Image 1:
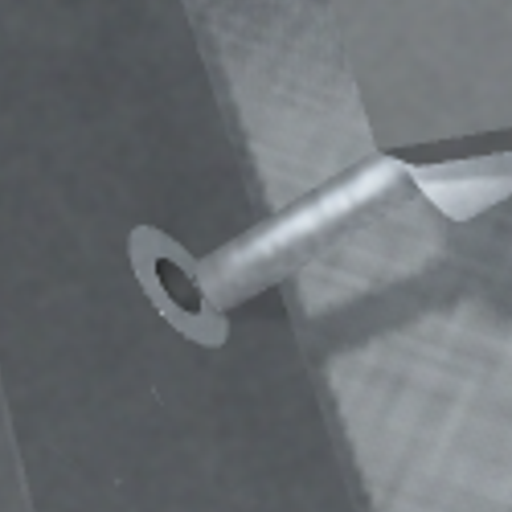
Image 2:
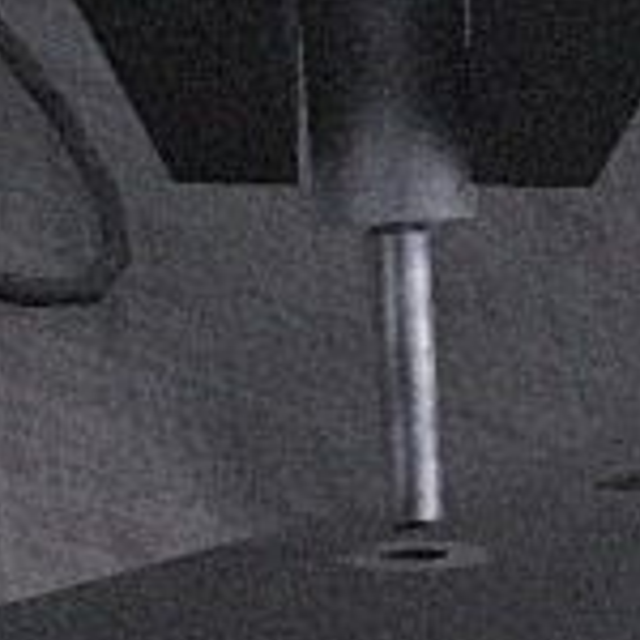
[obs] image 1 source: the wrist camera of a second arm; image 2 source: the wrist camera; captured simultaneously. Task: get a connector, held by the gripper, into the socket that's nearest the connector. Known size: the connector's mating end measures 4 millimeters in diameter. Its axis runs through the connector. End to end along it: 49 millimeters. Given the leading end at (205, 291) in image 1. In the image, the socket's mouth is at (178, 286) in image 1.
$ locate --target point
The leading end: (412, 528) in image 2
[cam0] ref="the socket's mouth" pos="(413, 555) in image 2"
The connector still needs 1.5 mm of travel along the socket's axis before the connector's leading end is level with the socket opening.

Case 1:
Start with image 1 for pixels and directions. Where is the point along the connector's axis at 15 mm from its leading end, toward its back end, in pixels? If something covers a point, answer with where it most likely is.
(387, 178)
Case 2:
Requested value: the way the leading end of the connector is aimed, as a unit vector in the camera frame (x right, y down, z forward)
[-0.76, 0.52, 0.39]
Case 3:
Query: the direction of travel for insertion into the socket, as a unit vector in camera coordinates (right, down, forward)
[-0.70, 0.58, 0.41]
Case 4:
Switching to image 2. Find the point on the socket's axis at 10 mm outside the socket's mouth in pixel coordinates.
(410, 390)
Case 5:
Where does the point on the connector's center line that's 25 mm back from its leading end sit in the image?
(387, 96)
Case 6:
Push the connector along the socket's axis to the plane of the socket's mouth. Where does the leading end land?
(412, 551)
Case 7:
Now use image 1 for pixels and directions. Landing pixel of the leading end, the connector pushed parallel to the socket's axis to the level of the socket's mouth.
(189, 303)
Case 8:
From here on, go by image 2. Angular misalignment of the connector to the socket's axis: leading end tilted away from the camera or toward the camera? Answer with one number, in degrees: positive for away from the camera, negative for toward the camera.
-4
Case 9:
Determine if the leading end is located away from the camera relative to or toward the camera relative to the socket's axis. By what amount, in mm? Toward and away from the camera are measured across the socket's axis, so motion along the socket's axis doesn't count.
Away, 1.4 mm
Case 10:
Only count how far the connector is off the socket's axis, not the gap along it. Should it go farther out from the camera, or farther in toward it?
Farther in toward the camera, 1.4 mm.
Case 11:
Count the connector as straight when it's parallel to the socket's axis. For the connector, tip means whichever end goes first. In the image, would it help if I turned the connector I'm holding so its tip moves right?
No
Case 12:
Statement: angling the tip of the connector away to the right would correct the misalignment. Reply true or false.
false
